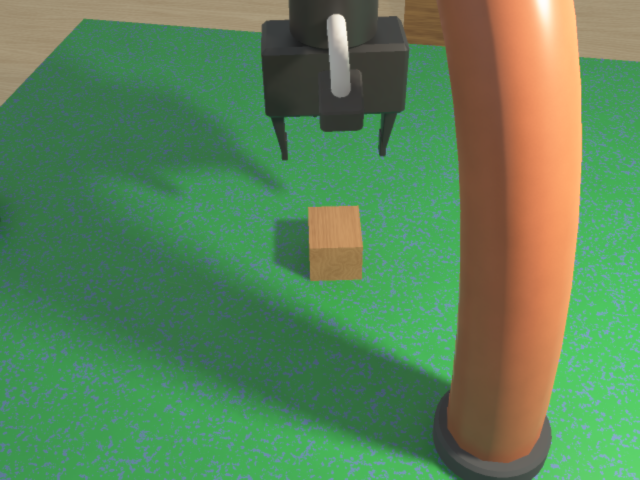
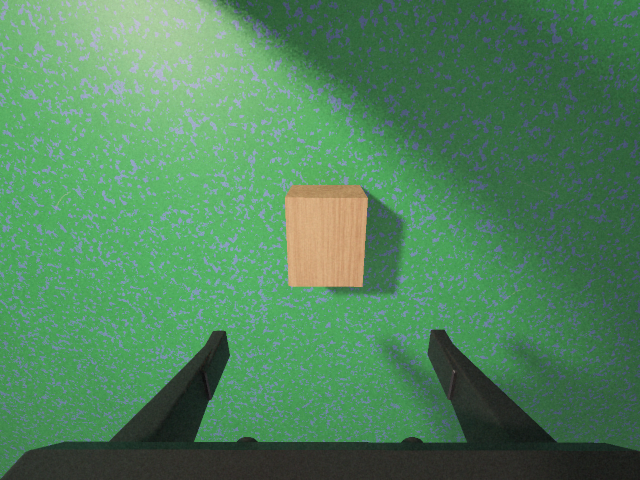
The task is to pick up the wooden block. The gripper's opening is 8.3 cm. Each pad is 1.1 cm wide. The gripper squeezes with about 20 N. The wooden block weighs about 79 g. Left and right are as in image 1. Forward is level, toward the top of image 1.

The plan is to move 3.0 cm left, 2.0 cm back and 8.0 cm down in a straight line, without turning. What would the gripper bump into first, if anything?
The wooden block
